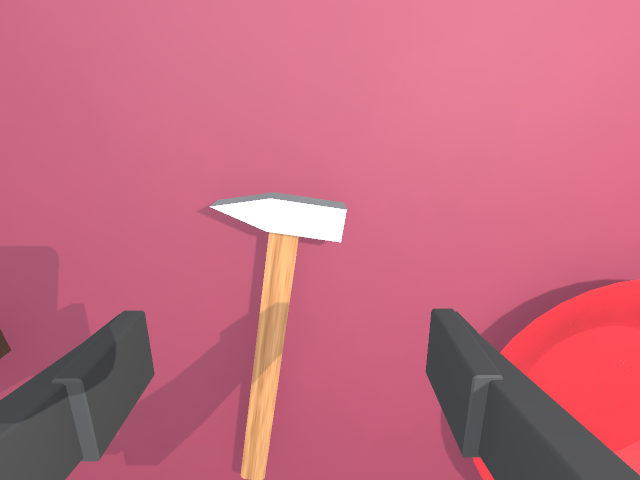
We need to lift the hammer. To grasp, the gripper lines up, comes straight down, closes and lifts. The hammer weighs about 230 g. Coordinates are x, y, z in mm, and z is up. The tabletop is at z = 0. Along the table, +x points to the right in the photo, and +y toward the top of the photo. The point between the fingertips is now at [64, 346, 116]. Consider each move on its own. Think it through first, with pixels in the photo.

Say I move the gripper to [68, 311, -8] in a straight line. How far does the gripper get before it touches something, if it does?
Path of the gripper's tip: [289, 342] to [308, 287]
Height above the table: 116 mm to -8 mm
After 121 mm, a finger hits the table at [235, 306].
Answer: About 121 mm

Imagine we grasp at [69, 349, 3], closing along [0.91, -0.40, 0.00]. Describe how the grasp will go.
Open fingertips: [237, 210] and [377, 268]
Their height above the table: 3 mm
Way in: a finger hits the hammer at [219, 211].
Answer: A finger hits the hammer on the way in.

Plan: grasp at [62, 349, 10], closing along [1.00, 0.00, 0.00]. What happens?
Open fingertips: [220, 244] and [377, 243]
Their height above the table: 10 mm
Way in: clear.
The fingers overlap it by 10 mm from their tips.
Width at the pads: 48 mm
Once gripped, the pads press on it about 10° from head-on.
Weight: about 230 g
Center of mass: [287, 238], 6 mm horizontally from the middle of where it's gripped
The pads can hold that.
Answer: It's held firmly, and lifts cleanly.

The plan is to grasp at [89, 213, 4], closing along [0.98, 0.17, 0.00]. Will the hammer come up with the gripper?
Open fingertips: [274, 424] and [404, 405]
Their height above the table: 4 mm
Way in: a finger hits the hammer at [271, 432].
Answer: No

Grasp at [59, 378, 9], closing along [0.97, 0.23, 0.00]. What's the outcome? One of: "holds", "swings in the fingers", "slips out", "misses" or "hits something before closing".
Open fingertips: [215, 216] and [373, 178]
Their height above the table: 9 mm
Way in: clear.
The fingers overlap it by 11 mm from their tips.
Width at the pads: 60 mm
Once gripped, the pads press on it about 15° from head-on.
Weight: about 230 g
Center of mass: [287, 238], 23 mm horizontally from the middle of where it's gripped
The pads can hold that.
Answer: holds

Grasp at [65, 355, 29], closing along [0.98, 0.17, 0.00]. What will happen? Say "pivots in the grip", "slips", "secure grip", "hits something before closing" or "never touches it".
Open fingertips: [217, 257] and [387, 228]
Their height above the table: 29 mm
Way in: clear.
Between the pads: nothing. They close 9 mm short of it.
Answer: never touches it
